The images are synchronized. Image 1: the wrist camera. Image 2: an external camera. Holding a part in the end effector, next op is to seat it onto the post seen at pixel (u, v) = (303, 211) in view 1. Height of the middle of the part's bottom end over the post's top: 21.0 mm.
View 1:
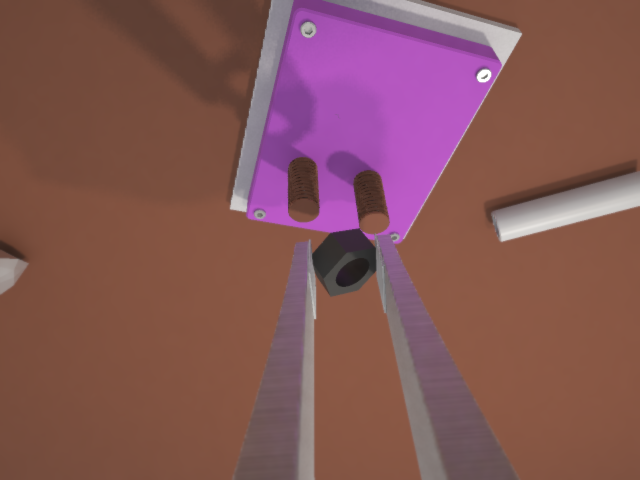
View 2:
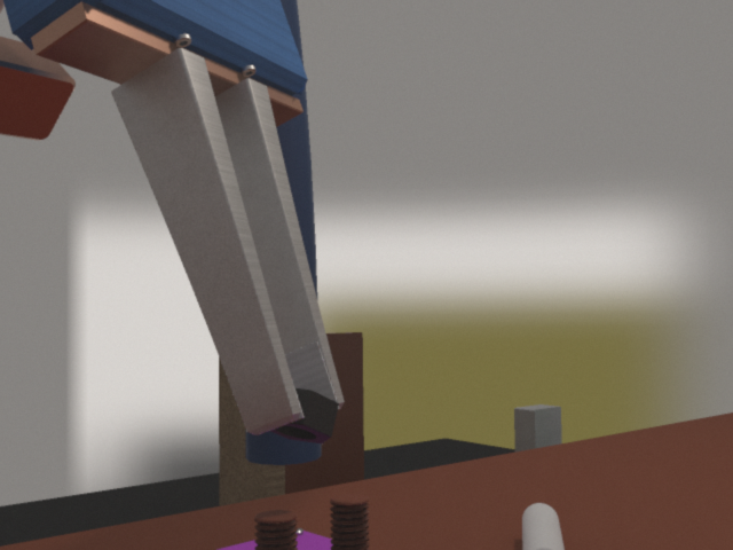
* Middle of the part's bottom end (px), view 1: (337, 252)
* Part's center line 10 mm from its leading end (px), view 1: (352, 272)
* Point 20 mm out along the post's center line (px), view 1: (305, 252)
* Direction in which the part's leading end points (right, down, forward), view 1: [-0.47, -0.63, 0.62]
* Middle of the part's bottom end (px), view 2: (295, 432)
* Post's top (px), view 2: (276, 514)
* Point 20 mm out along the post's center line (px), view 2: (275, 441)
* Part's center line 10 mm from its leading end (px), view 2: (303, 399)
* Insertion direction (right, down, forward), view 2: [0.01, 1.00, -0.04]
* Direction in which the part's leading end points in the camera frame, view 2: [-0.20, 0.89, -0.42]
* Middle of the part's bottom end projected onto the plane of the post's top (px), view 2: (295, 506)
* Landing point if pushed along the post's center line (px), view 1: (333, 209)
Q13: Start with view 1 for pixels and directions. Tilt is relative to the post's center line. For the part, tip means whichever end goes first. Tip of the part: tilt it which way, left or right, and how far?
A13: 25.7° to the right
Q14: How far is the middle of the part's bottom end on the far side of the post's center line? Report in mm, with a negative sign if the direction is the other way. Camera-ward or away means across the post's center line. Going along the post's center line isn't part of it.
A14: -0.5
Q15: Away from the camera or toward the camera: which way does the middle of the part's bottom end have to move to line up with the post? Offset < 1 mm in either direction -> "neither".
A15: neither
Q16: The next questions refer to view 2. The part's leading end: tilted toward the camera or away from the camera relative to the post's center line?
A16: Toward
